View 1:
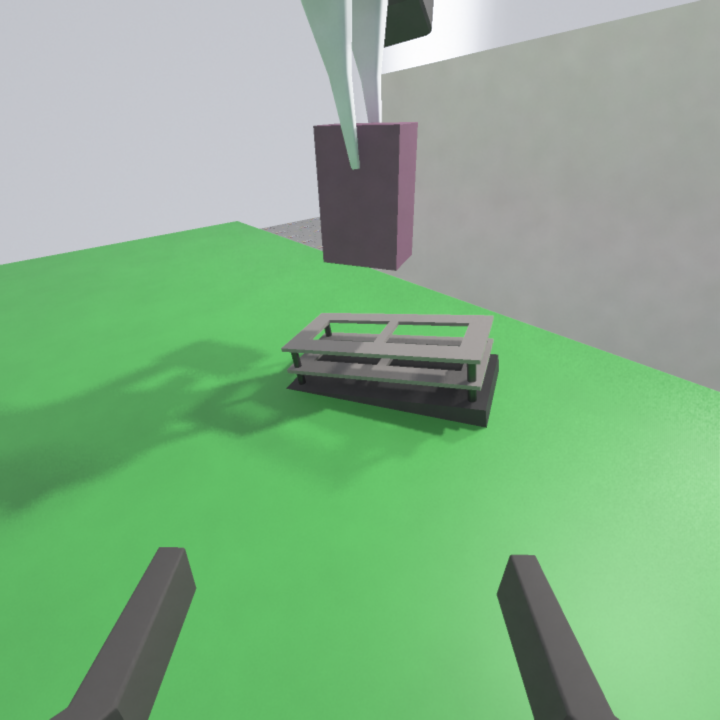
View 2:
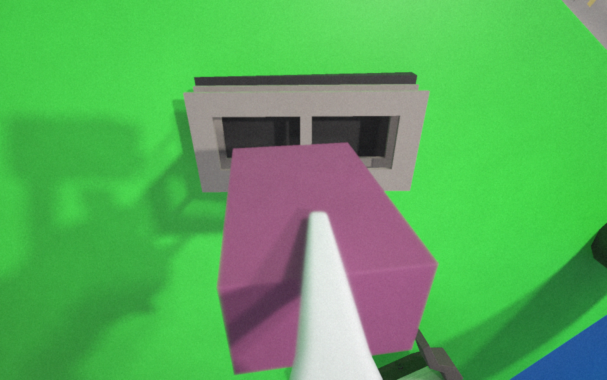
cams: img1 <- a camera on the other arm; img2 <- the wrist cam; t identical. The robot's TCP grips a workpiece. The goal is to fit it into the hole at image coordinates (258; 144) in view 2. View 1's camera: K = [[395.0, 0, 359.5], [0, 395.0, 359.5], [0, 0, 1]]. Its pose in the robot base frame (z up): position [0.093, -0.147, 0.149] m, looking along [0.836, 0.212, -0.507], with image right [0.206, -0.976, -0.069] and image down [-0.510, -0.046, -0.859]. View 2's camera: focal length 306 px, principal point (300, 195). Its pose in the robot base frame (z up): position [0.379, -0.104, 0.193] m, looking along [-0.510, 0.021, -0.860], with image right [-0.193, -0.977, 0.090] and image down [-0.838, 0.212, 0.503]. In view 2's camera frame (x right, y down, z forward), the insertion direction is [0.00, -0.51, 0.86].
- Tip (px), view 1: (368, 258)
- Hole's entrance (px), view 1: (349, 330)
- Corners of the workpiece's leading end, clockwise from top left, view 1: (323, 262), (344, 248), (411, 255), (396, 271)
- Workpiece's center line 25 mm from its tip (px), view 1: (367, 215)
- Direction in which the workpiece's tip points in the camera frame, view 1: [0.03, 0.84, 0.53]
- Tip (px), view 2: (292, 179)
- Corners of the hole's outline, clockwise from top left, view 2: (212, 117), (300, 116), (300, 170), (220, 170)
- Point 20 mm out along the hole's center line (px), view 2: (253, 159)
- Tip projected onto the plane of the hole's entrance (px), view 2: (294, 139)
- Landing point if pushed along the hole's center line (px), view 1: (378, 329)
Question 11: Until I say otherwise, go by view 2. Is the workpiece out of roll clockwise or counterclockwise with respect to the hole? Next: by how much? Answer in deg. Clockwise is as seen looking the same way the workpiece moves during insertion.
0°
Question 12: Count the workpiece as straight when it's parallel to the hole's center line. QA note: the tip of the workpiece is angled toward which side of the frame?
Left
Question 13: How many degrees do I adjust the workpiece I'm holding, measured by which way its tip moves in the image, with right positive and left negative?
8°
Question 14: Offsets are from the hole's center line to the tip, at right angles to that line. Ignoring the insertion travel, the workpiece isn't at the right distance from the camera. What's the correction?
Move it farther from the camera.
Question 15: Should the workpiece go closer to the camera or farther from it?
Farther
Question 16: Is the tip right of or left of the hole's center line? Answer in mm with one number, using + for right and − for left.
19
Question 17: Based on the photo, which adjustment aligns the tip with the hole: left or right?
Left
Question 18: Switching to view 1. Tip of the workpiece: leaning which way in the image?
Left
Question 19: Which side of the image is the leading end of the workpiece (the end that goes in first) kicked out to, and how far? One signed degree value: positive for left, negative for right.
7°
